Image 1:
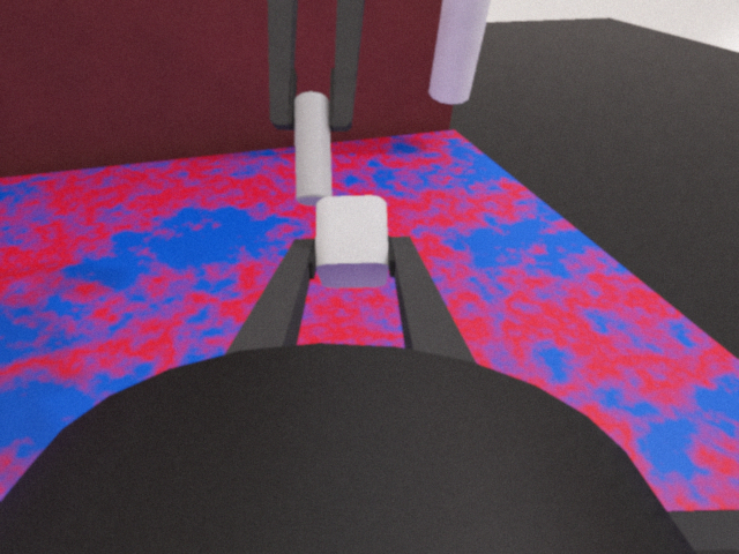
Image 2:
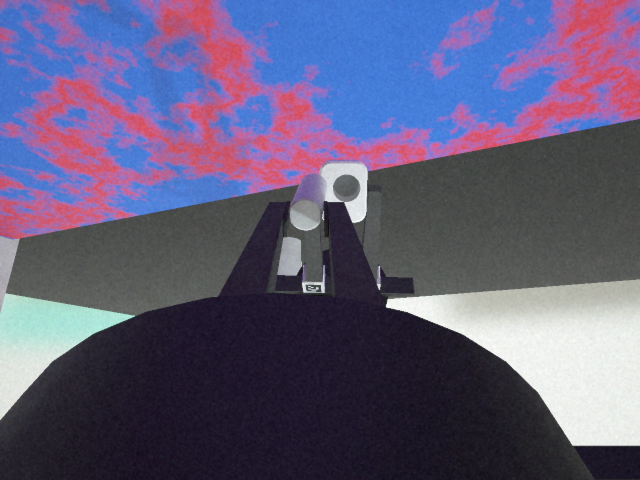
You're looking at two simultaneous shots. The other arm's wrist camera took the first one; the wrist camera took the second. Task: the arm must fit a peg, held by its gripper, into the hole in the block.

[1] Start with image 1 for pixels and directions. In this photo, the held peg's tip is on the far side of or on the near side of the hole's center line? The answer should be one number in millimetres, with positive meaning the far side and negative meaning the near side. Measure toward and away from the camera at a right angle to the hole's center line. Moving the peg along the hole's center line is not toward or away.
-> 2.8

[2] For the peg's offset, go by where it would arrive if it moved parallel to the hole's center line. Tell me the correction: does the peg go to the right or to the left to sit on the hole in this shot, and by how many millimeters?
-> To the right, 16.7 millimeters

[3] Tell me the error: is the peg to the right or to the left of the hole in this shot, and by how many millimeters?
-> To the left, 16.7 millimeters

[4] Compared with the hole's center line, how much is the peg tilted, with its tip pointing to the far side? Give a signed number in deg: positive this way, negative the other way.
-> 9

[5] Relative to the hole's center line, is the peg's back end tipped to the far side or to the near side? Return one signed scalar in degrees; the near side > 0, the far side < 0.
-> 9
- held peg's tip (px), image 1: (314, 201)
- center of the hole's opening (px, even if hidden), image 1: (357, 216)
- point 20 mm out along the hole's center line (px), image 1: (356, 170)
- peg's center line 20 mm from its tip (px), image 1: (313, 153)
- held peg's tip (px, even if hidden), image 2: (313, 186)
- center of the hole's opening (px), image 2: (346, 188)
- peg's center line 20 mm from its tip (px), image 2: (310, 198)
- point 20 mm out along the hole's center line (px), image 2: (347, 193)
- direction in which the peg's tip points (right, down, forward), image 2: [0.07, -0.41, 0.91]
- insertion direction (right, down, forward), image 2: [0.06, -0.25, 0.97]
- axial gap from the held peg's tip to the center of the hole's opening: 7.6 mm
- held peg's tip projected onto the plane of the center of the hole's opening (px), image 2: (314, 185)
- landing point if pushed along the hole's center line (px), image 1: (314, 219)
